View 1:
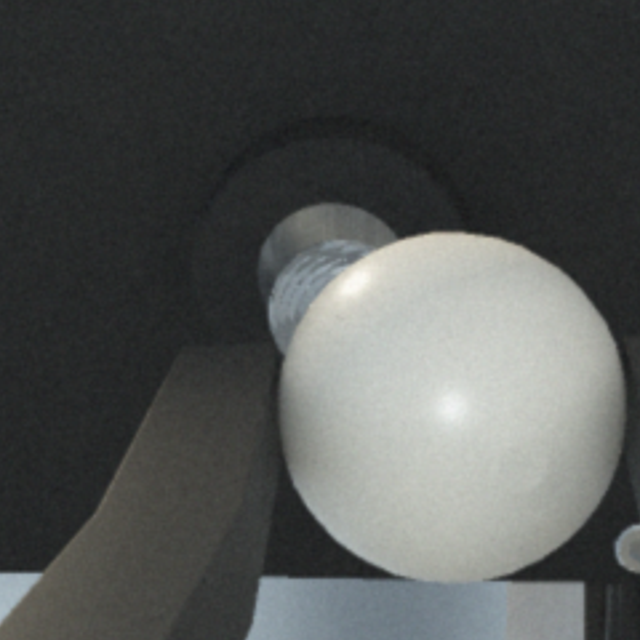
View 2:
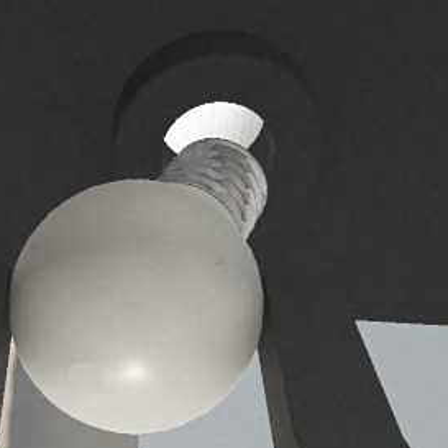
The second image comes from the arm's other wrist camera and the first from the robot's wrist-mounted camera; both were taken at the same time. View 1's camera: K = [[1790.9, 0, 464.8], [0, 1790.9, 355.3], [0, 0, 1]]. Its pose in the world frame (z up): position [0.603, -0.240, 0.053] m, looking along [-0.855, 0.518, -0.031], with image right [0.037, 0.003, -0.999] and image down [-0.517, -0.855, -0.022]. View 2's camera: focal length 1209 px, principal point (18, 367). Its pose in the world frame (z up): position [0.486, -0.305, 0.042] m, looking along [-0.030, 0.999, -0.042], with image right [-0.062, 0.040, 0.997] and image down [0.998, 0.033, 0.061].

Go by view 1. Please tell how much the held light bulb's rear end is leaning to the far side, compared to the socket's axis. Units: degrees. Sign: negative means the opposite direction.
-7
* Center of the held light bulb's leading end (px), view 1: (333, 304)
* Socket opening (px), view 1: (333, 276)
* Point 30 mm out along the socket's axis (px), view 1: (316, 391)
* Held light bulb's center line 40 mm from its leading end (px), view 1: (494, 443)
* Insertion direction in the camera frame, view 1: [-0.02, -0.38, 0.93]
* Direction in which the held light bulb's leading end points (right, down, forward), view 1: [-0.38, -0.30, 0.88]
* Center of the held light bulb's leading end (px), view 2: (218, 183)
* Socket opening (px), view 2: (217, 155)
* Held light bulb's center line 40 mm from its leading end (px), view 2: (105, 350)
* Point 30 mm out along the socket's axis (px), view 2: (234, 264)
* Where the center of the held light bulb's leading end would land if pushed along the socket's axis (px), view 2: (214, 155)
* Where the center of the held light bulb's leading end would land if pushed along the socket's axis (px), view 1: (337, 276)
